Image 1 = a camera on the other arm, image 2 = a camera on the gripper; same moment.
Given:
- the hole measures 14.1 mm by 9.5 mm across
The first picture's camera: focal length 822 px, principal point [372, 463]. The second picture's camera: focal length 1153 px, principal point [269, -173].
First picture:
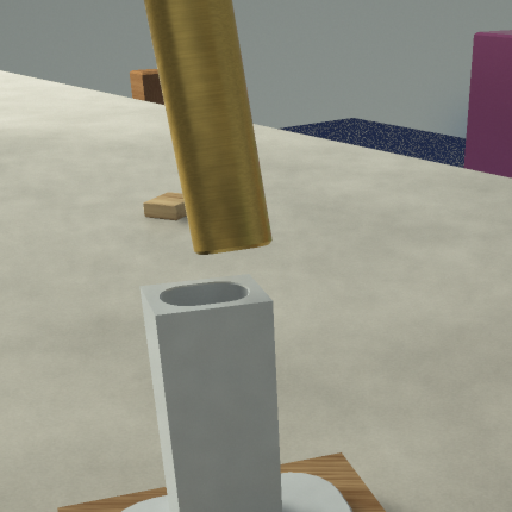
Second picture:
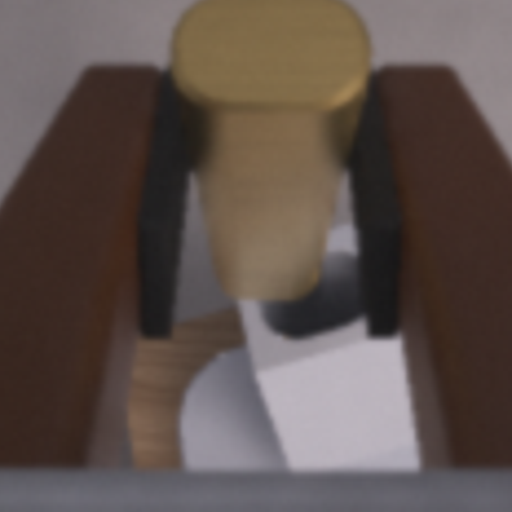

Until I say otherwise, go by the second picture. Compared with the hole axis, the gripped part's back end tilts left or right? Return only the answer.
right
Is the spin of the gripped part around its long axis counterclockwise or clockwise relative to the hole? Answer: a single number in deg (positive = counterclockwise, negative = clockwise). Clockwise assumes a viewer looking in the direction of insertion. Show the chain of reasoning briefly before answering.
Across its lower end, its midline runs from [219, 265] to [314, 265]
Matched to the hole, that would run from [220, 278] to [312, 252]
So it's rolled about 14° clockwise
So: -14
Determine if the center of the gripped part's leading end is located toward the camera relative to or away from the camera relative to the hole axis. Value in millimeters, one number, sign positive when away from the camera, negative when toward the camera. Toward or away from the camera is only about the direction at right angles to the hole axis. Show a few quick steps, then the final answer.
The second picture: lower end at [267, 265], hole at [316, 292]
The first picture: lower end at [234, 249], hole at [205, 293]
Let g be the gap along the axis, d the offset away from the second picture's camera, and s the offset to the right in the second picture
s ≈ -4.8 mm
In the second picture it looks 4.1 mm out along the axis: 0.37 g + 0.93 d + 0.04 s = 4.1
In the first picture it looks 6.5 mm out along the axis: 0.94 g - 0.33 d - 0.06 s = 6.5
Solving: g = 7.2 mm, d = 1.7 mm
So: 1.7
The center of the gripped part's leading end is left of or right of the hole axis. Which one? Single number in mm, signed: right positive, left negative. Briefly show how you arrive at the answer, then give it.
Lower end at [267, 265], hole at [316, 292]
Gap along the axis ≈ 7.2 mm
Pushed straight in, it lands at [274, 289]
Its miss has a component of 39.9 px left
Scale that way ≈ 8.34 px/mm
Offset = 39.9 / 8.34 = 4.8 mm
So: -4.8
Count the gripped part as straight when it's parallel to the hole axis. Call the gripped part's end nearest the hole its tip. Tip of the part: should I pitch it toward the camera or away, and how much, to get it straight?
Toward, 14°
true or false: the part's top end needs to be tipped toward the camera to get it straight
false
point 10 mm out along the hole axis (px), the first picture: [199, 231]
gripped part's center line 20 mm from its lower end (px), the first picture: [208, 112]
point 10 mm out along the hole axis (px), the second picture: [308, 258]
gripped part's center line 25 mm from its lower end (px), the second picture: [267, 220]
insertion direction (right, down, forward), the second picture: [0.12, 0.68, 0.73]
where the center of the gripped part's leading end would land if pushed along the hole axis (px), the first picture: [237, 293]
